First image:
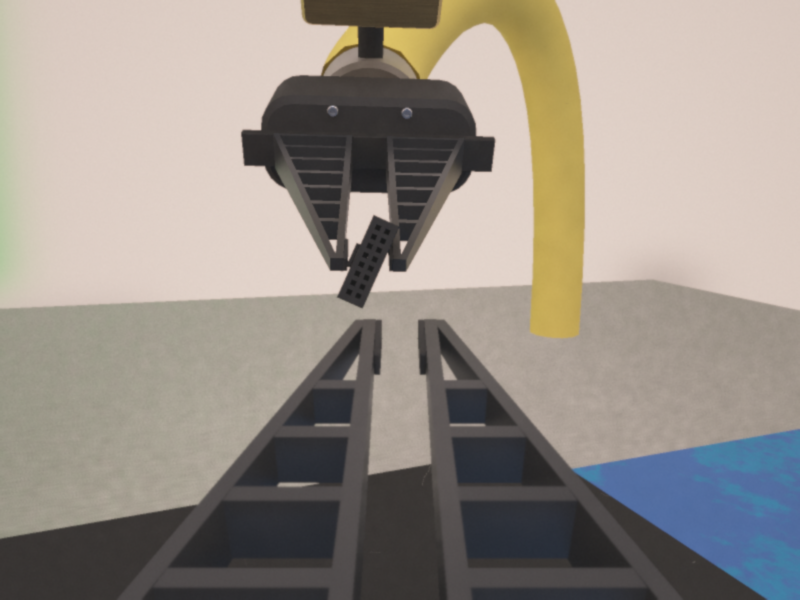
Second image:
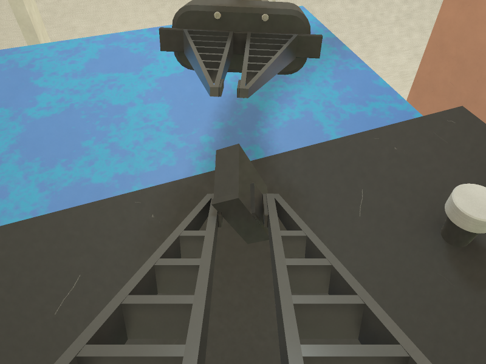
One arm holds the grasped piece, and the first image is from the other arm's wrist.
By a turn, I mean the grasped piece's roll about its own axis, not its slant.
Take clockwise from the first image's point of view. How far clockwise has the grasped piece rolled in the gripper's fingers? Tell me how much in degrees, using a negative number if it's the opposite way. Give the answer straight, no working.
23

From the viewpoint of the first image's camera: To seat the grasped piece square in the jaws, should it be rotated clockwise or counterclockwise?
Counterclockwise

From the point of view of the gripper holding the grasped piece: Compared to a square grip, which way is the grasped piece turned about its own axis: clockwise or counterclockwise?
Counterclockwise

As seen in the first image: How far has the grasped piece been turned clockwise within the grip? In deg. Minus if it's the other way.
23
